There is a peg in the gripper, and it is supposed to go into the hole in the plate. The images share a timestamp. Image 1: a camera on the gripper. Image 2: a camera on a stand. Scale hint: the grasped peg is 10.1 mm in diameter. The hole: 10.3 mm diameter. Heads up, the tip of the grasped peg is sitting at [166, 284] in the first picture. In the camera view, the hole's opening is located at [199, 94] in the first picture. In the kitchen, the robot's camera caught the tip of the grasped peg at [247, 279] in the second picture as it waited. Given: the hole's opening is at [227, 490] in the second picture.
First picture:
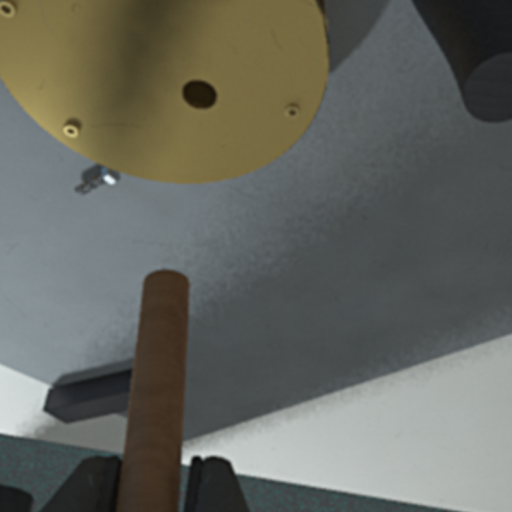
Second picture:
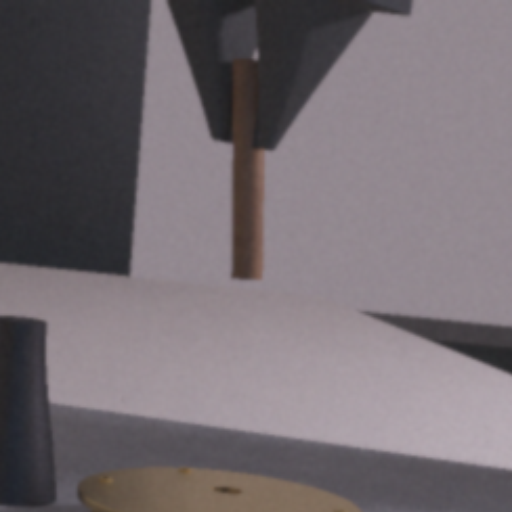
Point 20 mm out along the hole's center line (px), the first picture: [192, 139]
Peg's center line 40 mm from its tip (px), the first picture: [152, 457]
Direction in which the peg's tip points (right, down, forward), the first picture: [-0.12, -0.76, 0.64]
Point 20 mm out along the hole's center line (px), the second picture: [233, 431]
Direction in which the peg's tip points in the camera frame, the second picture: [-0.04, 0.96, 0.27]
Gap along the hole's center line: 70.2 mm
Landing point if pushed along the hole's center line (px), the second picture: [226, 490]
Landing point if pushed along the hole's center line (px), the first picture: [198, 92]
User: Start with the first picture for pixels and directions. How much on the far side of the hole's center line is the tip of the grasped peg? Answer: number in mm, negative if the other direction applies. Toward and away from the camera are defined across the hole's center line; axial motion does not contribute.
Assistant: -0.8
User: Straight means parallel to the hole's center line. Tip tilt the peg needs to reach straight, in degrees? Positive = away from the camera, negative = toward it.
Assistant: -4°
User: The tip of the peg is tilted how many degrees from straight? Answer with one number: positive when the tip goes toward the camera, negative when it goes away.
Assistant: -4°
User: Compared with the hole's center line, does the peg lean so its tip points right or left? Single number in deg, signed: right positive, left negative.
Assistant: -3
